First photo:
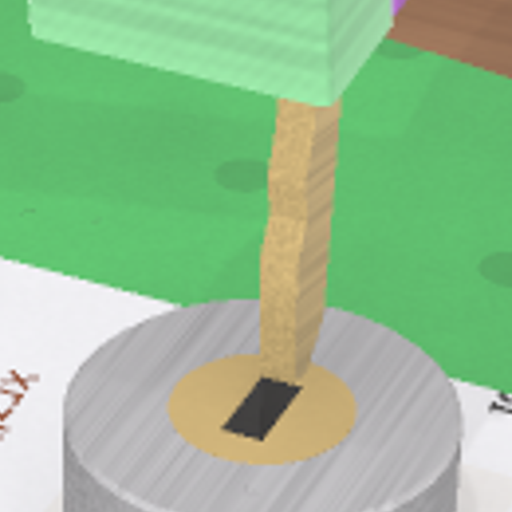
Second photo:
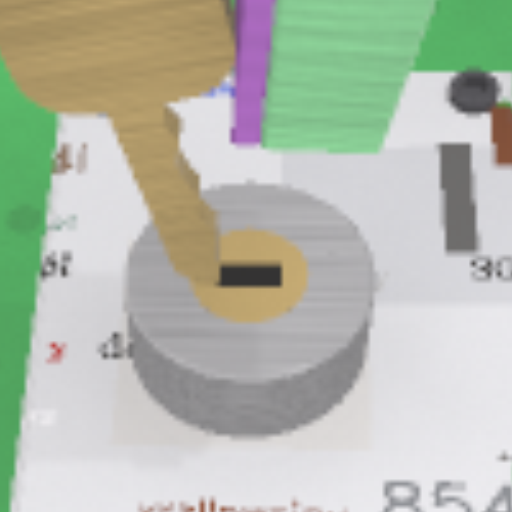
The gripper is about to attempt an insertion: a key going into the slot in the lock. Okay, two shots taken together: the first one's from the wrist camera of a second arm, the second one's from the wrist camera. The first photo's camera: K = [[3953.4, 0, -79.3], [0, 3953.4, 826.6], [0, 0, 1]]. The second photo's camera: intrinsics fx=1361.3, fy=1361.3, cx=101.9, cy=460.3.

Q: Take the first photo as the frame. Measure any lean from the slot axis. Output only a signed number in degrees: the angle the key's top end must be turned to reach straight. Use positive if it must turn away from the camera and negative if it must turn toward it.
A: -12.5

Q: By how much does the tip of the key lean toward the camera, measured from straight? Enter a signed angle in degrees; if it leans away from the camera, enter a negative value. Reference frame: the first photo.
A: 12.5°

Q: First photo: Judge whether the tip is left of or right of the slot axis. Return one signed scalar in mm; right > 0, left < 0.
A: 1.3

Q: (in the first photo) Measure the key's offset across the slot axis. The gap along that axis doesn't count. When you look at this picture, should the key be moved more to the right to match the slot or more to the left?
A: left

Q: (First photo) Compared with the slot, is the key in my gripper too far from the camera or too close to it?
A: It's too far from the camera.

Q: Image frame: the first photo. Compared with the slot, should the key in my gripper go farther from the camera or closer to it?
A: It should go closer to the camera.

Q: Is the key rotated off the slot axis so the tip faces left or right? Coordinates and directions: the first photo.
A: Left
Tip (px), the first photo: (283, 371)
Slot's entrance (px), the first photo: (262, 408)
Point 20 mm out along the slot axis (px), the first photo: (272, 147)
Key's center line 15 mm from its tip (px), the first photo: (299, 156)
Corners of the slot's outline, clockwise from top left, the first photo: (262, 375), (303, 387), (262, 441), (220, 430)
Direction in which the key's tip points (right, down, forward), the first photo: [-0.03, 0.87, 0.49]
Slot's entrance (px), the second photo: (248, 275)
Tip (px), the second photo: (212, 273)
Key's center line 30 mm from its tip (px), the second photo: (133, 74)
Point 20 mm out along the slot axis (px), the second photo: (251, 139)
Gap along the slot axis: 0.4 mm
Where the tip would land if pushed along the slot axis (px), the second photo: (212, 276)
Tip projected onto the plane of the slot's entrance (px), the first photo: (283, 377)
